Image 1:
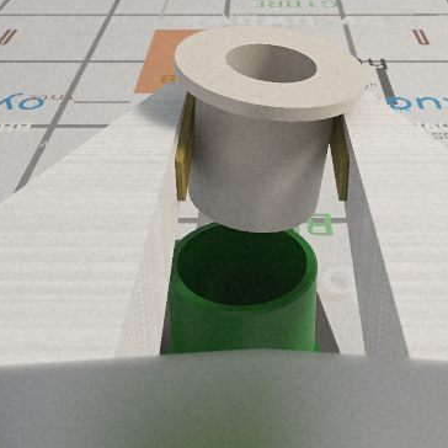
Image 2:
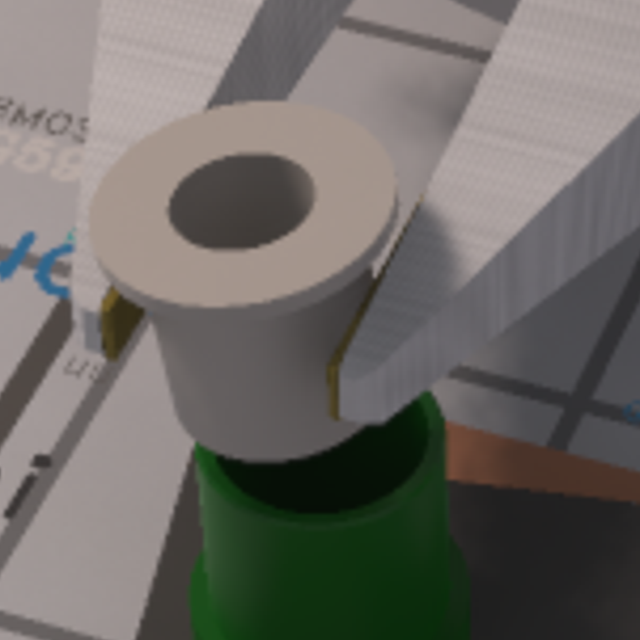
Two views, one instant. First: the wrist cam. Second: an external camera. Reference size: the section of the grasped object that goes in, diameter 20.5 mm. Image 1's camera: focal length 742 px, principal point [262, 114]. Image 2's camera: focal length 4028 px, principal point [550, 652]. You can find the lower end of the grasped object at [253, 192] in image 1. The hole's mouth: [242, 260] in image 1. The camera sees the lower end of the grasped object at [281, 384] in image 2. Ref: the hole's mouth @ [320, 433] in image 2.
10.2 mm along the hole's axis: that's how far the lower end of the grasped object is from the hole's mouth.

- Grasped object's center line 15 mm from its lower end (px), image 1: [264, 108]
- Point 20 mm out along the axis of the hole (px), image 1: [240, 152]
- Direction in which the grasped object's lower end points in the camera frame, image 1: [-0.12, 0.88, 0.46]
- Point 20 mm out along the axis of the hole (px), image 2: [311, 284]
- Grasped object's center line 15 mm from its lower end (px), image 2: [255, 264]
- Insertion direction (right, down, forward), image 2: [0.00, 0.64, 0.76]
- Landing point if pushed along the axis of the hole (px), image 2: [287, 458]
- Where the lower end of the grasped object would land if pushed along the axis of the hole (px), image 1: [253, 244]

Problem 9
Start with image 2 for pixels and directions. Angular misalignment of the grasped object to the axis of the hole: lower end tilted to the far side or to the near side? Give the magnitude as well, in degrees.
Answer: 3 degrees to the near side

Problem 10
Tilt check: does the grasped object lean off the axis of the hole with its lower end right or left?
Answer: Right

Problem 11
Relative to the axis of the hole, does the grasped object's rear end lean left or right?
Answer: Left

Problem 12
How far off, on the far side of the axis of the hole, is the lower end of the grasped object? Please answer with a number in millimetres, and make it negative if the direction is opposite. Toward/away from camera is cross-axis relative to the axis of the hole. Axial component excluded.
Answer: -3.0
